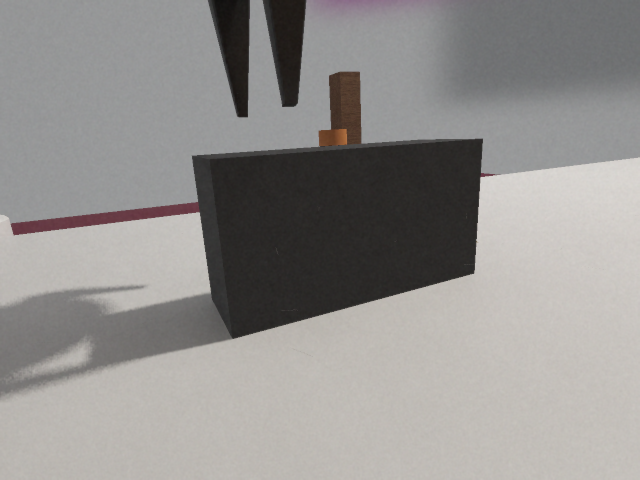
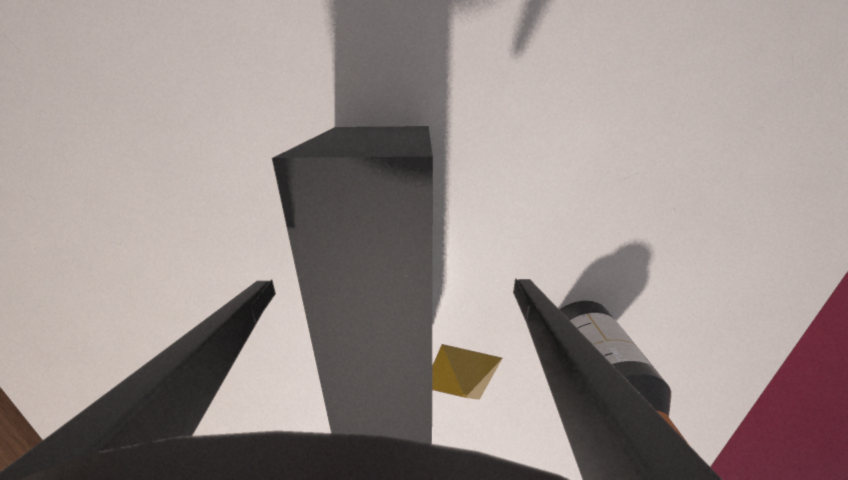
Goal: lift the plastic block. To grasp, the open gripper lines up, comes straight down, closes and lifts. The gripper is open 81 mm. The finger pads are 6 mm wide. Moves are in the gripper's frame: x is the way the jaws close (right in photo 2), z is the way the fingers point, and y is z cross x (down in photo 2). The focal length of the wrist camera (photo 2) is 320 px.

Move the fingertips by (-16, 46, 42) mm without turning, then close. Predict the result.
It's held firmly, and lifts cleanly.

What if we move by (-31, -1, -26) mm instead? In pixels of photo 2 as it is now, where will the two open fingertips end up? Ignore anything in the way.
(112, 340) and (420, 339)

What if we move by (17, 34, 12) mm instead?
(343, 337) and (536, 336)
